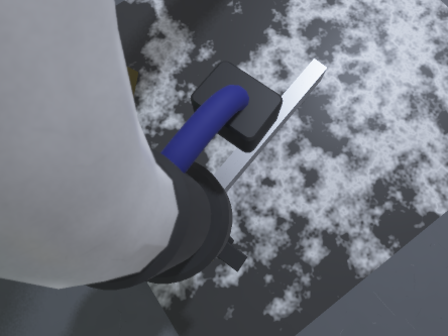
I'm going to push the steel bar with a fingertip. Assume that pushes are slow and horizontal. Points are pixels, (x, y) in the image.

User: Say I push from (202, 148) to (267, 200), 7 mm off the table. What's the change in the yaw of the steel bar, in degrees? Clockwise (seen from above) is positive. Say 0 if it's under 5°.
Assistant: -37
